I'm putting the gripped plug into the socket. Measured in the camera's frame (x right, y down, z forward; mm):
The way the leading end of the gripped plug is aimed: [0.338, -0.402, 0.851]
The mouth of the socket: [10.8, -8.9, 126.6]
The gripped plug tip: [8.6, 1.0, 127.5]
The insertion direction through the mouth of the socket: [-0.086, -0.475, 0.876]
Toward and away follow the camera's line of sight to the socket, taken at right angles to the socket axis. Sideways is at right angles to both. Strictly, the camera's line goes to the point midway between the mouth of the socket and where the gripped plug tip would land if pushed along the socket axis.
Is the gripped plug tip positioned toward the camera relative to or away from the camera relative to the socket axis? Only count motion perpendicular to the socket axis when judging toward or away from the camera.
Away
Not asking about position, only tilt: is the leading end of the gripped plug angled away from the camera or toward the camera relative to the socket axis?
Away
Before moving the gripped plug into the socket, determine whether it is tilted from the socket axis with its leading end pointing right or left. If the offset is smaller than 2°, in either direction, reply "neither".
Right
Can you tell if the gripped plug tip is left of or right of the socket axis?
Left
